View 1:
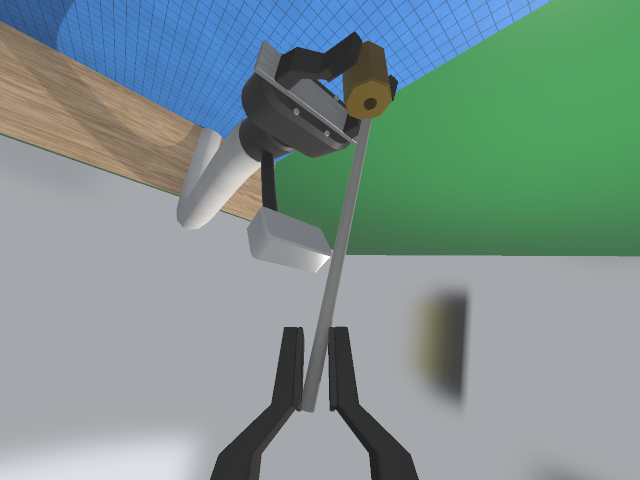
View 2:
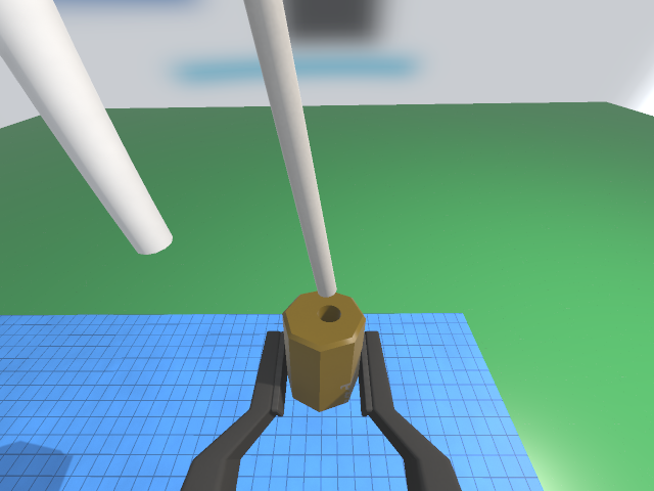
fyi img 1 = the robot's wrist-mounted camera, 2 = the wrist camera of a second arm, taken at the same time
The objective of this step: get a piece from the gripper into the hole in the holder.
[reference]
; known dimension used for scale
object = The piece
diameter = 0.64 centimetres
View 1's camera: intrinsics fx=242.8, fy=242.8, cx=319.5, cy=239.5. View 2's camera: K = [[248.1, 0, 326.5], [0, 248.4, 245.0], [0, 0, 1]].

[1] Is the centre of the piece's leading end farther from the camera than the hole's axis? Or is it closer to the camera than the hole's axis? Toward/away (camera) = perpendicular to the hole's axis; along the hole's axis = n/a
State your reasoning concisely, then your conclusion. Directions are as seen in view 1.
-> View 1: tip at x=366, y=122, hole at x=370, y=104
View 2: tip at x=327, y=289, hole at x=329, y=313
Let g be the gap along the axis, d the offset away from view 1's camera, and s the offset to the right in view 1
s ≈ -3.5 mm
In view 1 it looks 9.6 mm out along the axis: 0.65 g + 0.76 d + 0.01 s = 9.6
In view 2 it looks 7.5 mm out along the axis: 0.72 g - 0.36 d + 0.59 s = 7.5
Solving: g = 13.7 mm, d = 0.9 mm
Answer: Farther

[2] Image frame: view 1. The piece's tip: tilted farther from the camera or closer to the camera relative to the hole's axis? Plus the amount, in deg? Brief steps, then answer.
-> Tip at x=366, y=122
50 mm back along its center line: x=353, y=186
If it were straight, that would be at x=372, y=188
The difference has a component of 3.6 px closer to the camera
At about 0.99 px/mm, that's 3.6 / 0.99 = 3.6 mm
Its tail end leans asin(3.6 / 50) = 4° that way, so its tip points farther from the camera
Answer: 4 deg farther

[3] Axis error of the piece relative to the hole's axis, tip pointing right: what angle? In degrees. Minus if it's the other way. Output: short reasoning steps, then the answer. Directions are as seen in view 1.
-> Tip at x=366, y=122
50 mm back along its center line: x=353, y=186
If it were straight, that would be at x=372, y=188
The difference has a component of 18.9 px left
At about 1.8 px/mm, that's 18.9 / 1.8 = 10.5 mm
Its tail end leans asin(10.5 / 50) = 12° that way, so its tip points right
Answer: +12

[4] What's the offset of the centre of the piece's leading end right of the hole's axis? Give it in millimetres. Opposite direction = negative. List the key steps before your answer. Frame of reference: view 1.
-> Tip at x=366, y=122, hole at x=370, y=104
Gap along the axis ≈ 13.8 mm
Pushed straight in, it lands at x=364, y=106
Its miss has a component of 5.6 px left
Scale that way ≈ 1.58 px/mm
Offset = 5.6 / 1.58 = 3.5 mm
Answer: -3.5
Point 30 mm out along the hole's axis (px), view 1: x=373, y=139
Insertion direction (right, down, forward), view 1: [0.00, -0.93, 0.37]
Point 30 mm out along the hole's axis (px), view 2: x=332, y=242
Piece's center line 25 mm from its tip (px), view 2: x=313, y=226
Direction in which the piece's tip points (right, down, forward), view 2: [0.15, 0.80, 0.59]
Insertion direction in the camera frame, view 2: [-0.02, 0.88, 0.48]
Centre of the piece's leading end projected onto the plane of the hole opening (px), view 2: x=326, y=320

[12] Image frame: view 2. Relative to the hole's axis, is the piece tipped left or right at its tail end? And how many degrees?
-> 10 deg left

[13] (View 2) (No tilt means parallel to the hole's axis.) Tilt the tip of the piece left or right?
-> Left
